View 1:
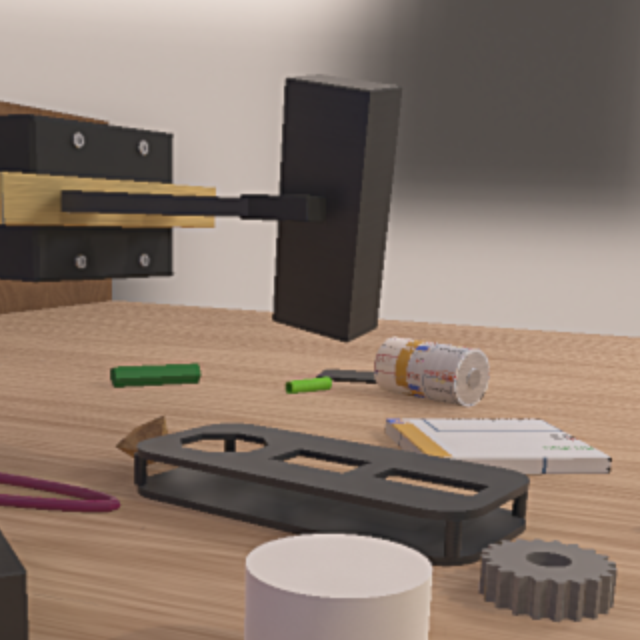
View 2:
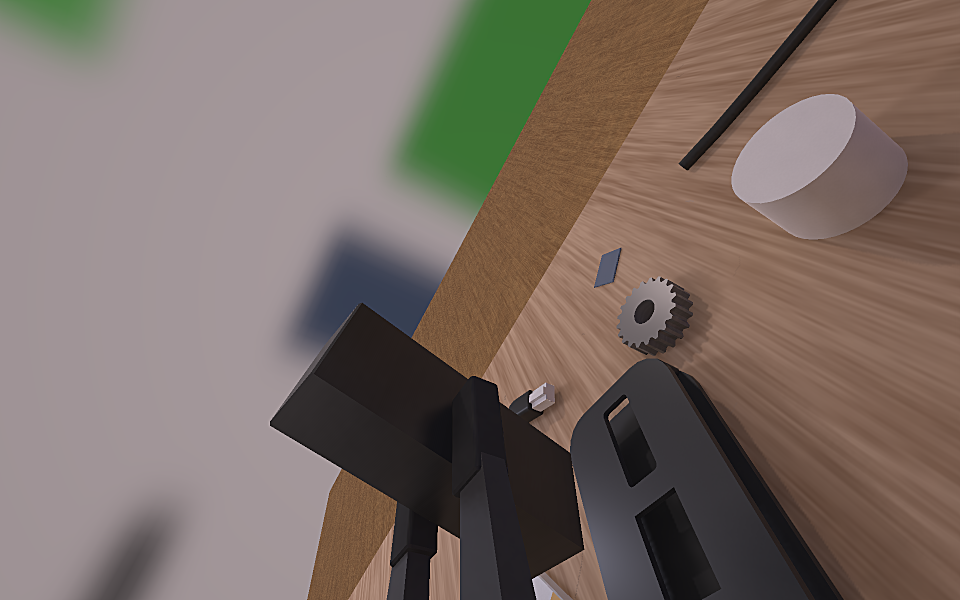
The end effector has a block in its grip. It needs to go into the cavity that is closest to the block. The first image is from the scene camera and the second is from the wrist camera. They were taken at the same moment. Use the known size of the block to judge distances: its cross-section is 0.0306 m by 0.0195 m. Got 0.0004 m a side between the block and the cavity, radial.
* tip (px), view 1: x=324, y=325
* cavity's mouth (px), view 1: x=320, y=460
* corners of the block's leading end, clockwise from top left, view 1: x=274, y=321, x=304, y=309, x=375, y=329, x=347, y=343
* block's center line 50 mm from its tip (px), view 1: x=336, y=178
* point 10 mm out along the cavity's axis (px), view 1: x=321, y=432
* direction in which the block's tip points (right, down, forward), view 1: [-0.07, 0.89, 0.46]
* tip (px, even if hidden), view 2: x=553, y=512
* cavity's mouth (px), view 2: x=672, y=548
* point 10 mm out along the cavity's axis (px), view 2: x=649, y=541
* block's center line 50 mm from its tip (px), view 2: x=414, y=420
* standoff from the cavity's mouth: 47.7 mm
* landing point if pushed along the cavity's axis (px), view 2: x=672, y=548
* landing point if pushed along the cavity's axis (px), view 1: x=319, y=460
